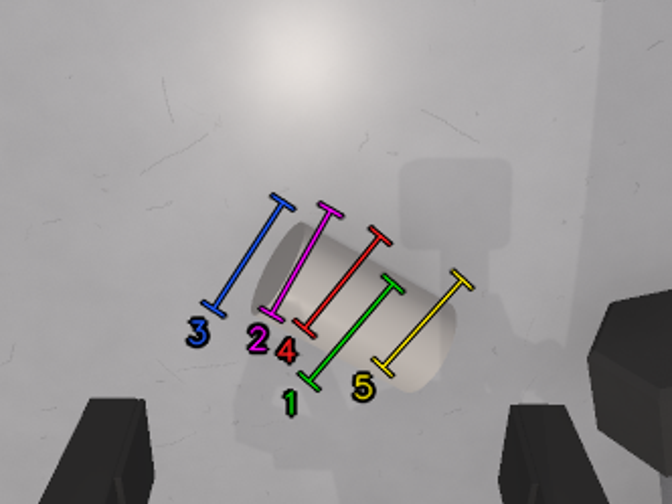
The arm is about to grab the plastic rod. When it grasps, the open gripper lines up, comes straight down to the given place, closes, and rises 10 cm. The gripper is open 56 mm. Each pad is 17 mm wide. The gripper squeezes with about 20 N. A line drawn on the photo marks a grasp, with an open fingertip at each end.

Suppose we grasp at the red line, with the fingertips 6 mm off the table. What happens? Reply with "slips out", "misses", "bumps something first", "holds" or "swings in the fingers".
holds
